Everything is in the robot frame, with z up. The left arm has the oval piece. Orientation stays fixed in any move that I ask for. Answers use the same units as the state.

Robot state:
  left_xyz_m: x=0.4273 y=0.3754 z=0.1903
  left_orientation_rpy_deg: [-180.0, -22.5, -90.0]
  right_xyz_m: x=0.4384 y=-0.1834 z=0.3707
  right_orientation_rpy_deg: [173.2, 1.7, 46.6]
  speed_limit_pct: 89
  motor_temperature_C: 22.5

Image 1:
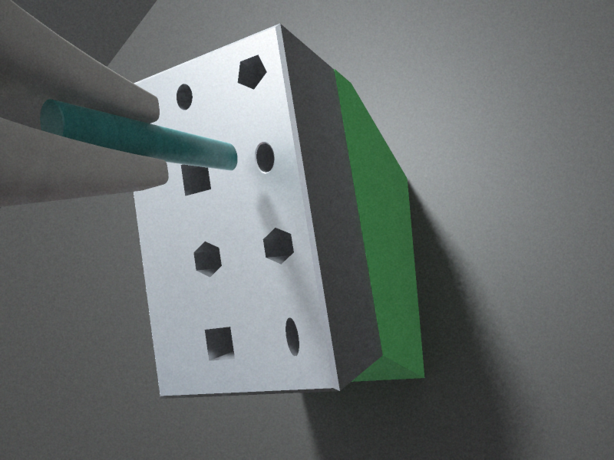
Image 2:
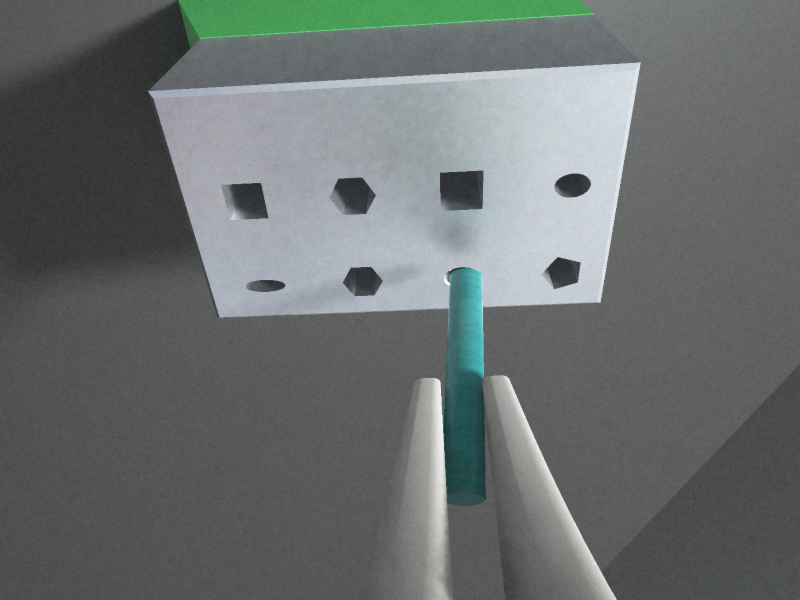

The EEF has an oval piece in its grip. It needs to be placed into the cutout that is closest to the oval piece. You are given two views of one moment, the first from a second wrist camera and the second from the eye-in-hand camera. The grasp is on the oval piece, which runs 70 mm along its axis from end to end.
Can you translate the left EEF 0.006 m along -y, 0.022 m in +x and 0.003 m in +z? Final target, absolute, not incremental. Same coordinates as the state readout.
x=0.4493 y=0.3694 z=0.1933
